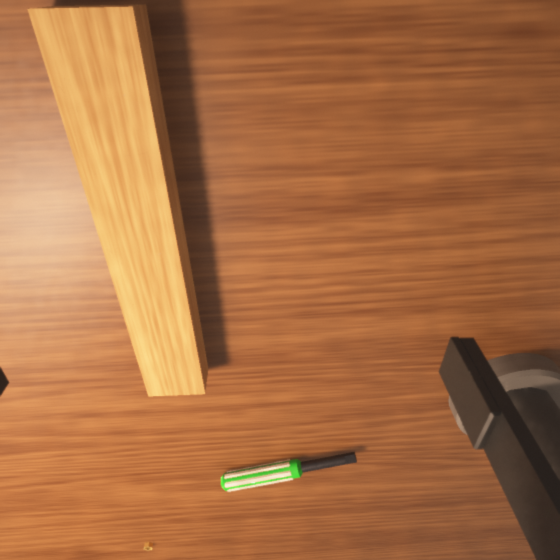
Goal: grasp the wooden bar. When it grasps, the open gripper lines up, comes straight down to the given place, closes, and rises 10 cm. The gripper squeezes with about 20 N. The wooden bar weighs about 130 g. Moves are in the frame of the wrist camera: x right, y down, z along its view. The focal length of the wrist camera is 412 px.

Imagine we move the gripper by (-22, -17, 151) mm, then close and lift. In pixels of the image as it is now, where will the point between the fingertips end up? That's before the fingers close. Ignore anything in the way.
(221, 284)

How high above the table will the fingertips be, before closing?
14 mm

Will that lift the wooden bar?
No

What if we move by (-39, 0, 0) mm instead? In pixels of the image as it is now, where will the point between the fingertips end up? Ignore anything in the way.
(67, 358)

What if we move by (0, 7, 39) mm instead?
(241, 358)

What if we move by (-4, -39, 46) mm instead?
(231, 224)

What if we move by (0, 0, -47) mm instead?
(179, 427)
